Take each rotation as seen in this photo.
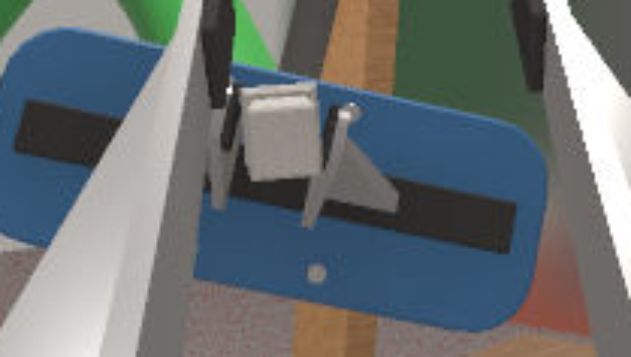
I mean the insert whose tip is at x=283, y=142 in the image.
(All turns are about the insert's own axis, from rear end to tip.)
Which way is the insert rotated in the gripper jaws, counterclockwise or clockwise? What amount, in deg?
counterclockwise, 17°

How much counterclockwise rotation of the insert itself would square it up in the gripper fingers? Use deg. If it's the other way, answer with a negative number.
-17

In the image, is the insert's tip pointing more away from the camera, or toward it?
toward
